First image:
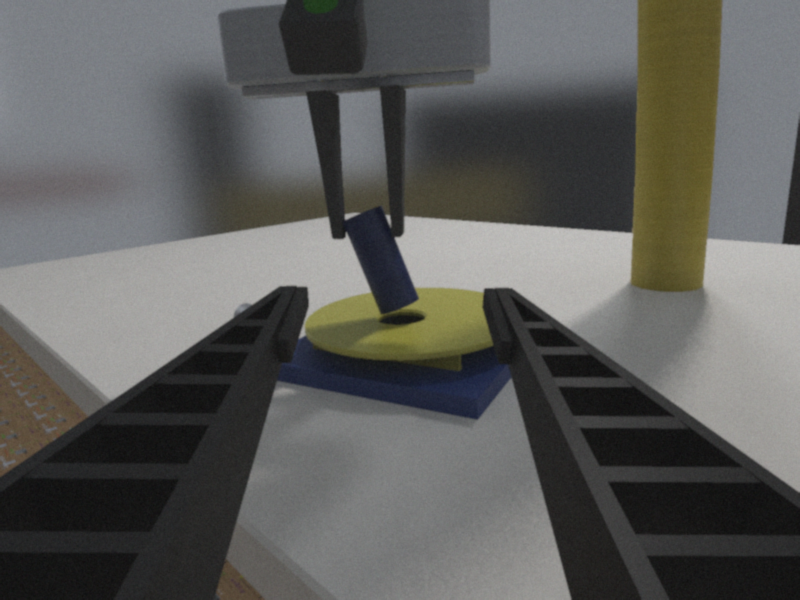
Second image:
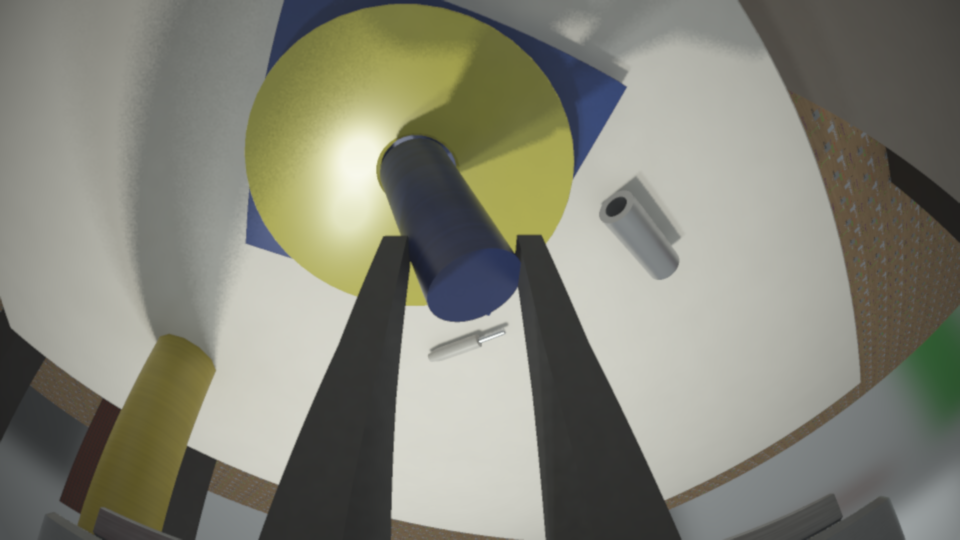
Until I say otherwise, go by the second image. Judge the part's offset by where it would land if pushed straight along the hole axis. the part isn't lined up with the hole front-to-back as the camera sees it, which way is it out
forward, toward the camera

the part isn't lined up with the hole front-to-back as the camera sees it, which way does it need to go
back, away from the camera

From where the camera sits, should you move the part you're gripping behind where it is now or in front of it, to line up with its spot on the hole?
Behind

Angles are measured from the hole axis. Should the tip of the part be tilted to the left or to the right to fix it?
The tip should be tilted to the right.

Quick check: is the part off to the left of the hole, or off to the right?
It's off to the left.
